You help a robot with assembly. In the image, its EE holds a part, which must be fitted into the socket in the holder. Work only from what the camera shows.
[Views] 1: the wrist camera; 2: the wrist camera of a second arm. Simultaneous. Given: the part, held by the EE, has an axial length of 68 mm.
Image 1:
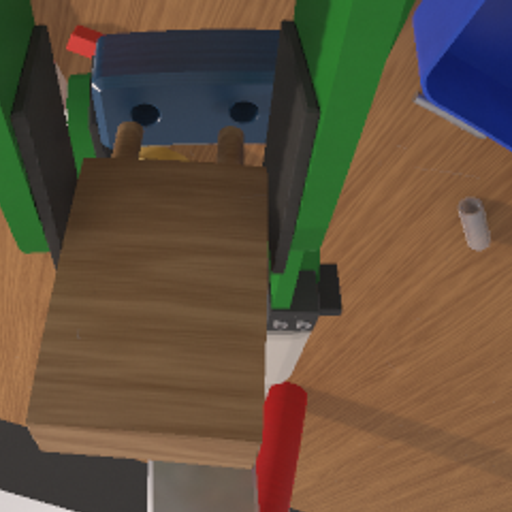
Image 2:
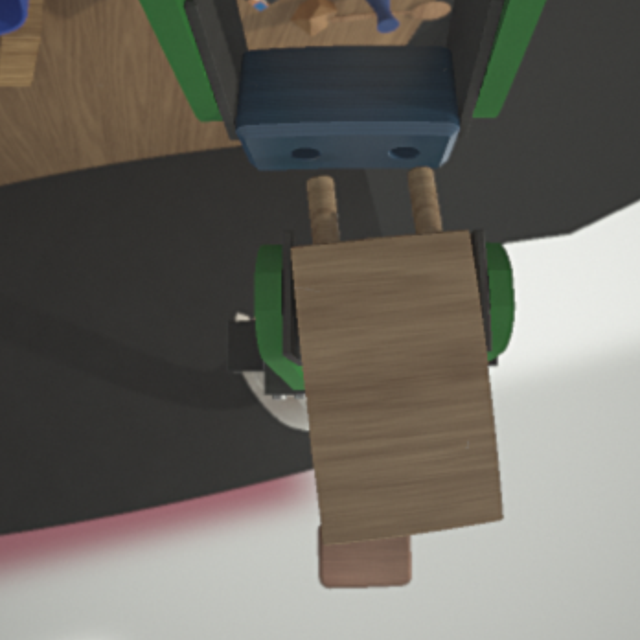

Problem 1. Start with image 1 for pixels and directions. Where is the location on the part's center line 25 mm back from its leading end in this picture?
(170, 220)
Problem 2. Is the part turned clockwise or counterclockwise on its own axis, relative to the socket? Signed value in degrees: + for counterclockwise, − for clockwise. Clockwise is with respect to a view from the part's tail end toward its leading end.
-2
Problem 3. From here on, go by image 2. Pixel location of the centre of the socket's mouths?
(354, 153)
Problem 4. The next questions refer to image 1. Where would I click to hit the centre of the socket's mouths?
(194, 113)
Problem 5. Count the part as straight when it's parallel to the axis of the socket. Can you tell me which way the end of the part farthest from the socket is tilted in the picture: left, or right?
Left
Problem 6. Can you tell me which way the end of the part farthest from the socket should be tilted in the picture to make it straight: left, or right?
Right
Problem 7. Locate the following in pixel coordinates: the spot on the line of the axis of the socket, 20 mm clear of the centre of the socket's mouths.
(199, 178)
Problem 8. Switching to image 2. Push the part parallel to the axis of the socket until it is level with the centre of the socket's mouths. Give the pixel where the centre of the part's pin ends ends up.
(369, 152)
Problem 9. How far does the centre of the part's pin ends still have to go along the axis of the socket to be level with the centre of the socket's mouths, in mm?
5 mm
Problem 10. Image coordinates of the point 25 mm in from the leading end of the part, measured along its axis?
(386, 299)
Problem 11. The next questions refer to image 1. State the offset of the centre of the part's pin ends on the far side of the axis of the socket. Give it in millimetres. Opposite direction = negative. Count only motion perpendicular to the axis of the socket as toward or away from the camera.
1
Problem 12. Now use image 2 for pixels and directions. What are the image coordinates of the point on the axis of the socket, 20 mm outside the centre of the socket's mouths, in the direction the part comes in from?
(356, 250)
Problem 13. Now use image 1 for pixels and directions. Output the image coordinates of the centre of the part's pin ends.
(181, 130)
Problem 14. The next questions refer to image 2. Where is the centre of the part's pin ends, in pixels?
(369, 174)
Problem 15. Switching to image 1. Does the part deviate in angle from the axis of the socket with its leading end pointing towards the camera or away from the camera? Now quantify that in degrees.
0°
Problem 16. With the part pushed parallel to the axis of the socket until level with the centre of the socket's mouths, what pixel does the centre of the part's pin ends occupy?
(180, 116)
